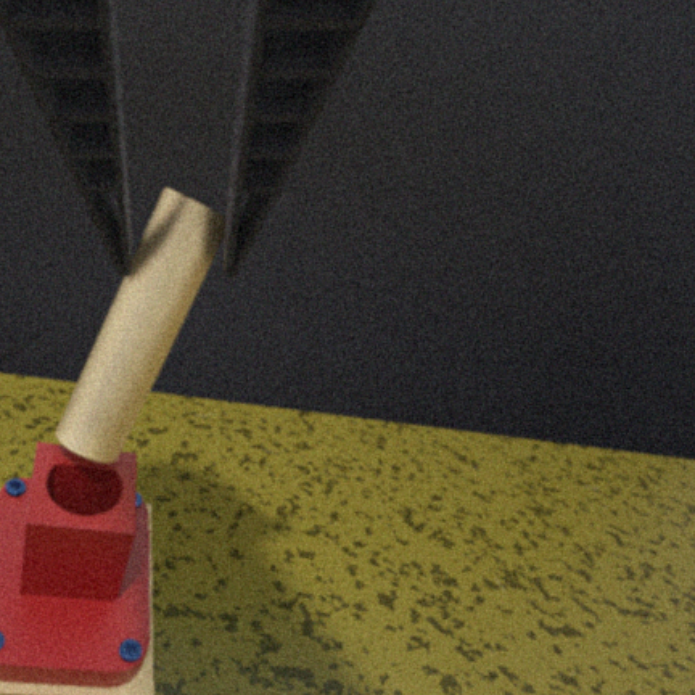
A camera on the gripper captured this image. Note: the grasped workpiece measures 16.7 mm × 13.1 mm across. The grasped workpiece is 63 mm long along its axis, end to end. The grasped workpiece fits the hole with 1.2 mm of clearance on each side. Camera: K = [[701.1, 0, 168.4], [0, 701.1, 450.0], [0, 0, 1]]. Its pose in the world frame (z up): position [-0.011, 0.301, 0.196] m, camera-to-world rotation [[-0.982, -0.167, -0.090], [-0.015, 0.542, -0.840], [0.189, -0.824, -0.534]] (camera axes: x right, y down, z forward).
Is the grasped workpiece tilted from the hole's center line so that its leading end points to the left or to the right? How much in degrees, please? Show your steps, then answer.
Leading end at (86, 445)
50 mm back along its center line: (172, 259)
If it were straight, that would be at (116, 278)
The difference has a component of 55.6 px to the right
At about 4.66 px/mm, that's 55.6 / 4.66 = 11.9 mm
Its back end leans asin(11.9 / 50) = 14° that way, so its leading end points to the left
Answer: 14° left
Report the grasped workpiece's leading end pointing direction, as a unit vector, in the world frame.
[0.25, 0.23, -0.94]
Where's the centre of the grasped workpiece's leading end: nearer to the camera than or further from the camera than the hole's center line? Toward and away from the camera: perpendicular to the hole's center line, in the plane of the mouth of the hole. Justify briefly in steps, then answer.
Leading end at (86, 445), hole at (84, 485)
Gap along the axis ≈ 4.1 mm
Pushed straight in, it lands at (84, 456)
Its miss has a component of 28.4 px further from the camera
Scale that way ≈ 3.03 px/mm
Offset = 28.4 / 3.03 = 9.4 mm
Answer: further
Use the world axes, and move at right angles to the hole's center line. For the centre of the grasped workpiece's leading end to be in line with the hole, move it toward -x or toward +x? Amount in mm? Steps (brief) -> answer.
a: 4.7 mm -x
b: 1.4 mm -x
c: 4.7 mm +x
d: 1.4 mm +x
Move to the right ≈ 1.3 mm, along [-1.00, -0.01, -0.02]
Move further from the camera ≈ -9.4 mm, along [0.01, -0.97, 0.24]
x: 1.3 × -1.0 + -9.4 × 0.01 = -1.4 mm
Answer: b
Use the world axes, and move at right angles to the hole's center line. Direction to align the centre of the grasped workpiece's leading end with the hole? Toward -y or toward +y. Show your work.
Move to the right ≈ 1.3 mm, along [-1.00, -0.01, -0.02]
Move further from the camera ≈ -9.4 mm, along [0.01, -0.97, 0.24]
y: 1.3 × -0.01 + -9.4 × -0.97 = 9.1 mm
Answer: +y
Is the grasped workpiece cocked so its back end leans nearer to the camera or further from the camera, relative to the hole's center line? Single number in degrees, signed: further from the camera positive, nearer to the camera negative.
28
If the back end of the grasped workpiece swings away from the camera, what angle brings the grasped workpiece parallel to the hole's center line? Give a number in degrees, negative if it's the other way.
-28
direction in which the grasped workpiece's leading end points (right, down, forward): [-0.43, 0.86, 0.28]
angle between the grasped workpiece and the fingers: 53°
